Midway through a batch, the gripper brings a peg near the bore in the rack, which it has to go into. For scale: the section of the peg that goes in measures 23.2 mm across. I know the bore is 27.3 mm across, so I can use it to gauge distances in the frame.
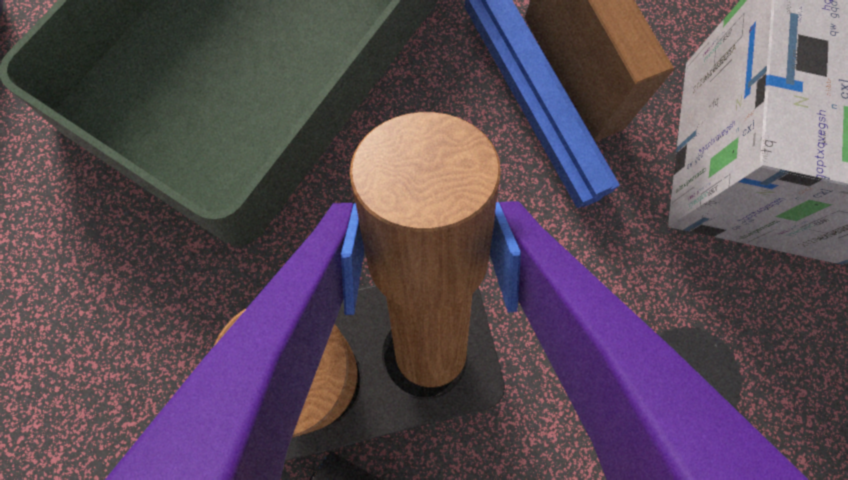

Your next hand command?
Swing the peg's rear end 4° right and 17° down in the image, pivoting on its lower end. Shift the peg 2 mm left. Then guide it straight in.

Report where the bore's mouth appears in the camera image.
[424, 355]

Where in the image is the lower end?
[431, 354]

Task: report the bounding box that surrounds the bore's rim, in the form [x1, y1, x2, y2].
[384, 314, 465, 396]

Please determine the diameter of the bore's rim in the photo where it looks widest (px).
82 px

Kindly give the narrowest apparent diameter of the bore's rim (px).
81 px

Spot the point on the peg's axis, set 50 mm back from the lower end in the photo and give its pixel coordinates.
[428, 284]

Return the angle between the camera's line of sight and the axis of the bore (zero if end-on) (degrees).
5°

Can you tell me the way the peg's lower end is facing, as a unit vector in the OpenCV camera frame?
[0.02, 0.52, 0.85]

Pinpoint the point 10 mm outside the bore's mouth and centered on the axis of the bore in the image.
[426, 352]

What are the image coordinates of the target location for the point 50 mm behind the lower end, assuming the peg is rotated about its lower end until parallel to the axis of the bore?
[443, 338]

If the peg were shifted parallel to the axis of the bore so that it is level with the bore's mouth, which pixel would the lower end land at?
[430, 355]

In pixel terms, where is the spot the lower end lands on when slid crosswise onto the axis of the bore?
[425, 354]

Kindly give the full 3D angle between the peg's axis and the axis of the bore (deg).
17°
